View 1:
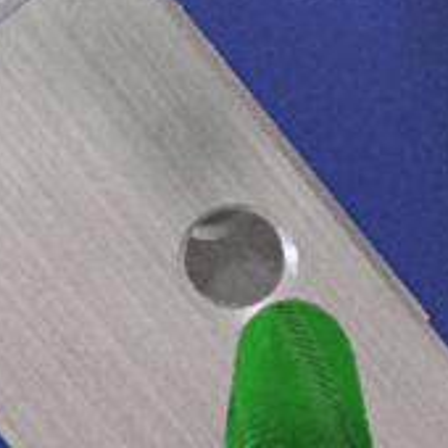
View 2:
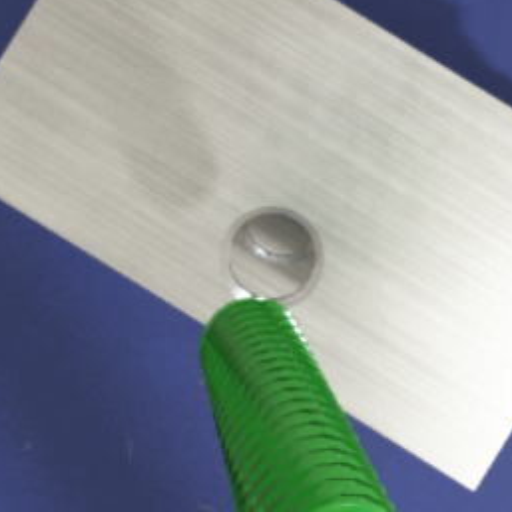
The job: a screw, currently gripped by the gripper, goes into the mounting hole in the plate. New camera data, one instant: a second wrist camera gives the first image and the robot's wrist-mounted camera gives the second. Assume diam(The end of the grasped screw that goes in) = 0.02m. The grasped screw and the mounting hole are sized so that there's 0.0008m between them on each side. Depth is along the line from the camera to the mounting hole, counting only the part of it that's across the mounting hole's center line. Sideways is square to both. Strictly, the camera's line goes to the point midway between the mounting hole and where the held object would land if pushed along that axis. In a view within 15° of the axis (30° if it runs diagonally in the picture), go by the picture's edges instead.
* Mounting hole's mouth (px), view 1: (236, 263)
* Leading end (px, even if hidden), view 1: (295, 360)
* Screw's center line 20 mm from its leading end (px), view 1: (296, 407)
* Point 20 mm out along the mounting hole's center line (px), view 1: (255, 312)
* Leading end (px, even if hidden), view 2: (249, 343)
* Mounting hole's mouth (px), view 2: (271, 259)
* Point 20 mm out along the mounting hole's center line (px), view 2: (264, 283)
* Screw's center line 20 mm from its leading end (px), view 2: (269, 398)
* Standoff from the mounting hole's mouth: 43 mm
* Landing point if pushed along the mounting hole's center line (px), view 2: (267, 277)
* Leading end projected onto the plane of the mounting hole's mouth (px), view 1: (247, 245)
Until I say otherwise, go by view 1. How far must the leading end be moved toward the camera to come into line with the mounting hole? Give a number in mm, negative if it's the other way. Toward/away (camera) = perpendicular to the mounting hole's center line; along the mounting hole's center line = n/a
-3
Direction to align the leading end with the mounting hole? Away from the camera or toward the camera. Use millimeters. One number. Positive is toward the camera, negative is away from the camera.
-3
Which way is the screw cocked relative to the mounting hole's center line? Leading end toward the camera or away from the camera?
Away
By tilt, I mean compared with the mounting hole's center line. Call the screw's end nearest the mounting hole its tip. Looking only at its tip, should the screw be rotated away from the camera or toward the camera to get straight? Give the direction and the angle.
Toward the camera, 15°
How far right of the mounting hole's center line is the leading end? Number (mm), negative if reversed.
4
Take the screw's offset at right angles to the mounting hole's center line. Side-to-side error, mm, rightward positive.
4 mm
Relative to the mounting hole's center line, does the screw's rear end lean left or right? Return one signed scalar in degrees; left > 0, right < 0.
8
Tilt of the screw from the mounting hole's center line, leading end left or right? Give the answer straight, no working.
Right
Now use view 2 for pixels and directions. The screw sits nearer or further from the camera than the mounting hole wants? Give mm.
Further, 5 mm.
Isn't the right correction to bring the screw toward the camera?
Yes
